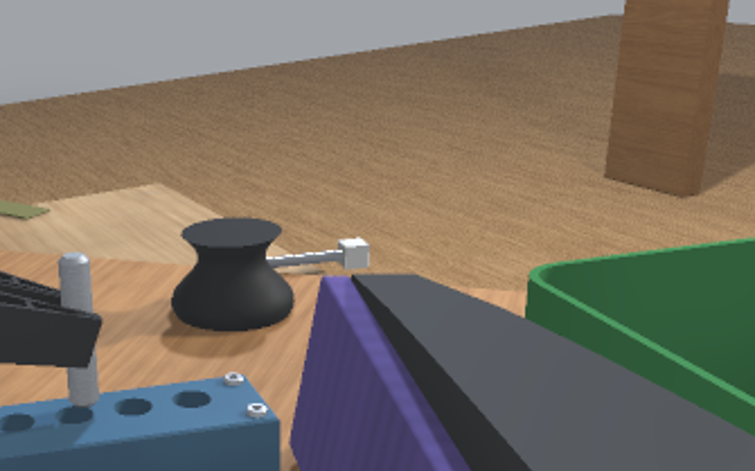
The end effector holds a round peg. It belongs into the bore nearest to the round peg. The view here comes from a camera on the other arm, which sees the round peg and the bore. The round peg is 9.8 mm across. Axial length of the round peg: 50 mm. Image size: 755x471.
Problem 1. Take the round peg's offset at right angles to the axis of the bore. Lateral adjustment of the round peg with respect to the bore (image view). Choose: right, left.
Left
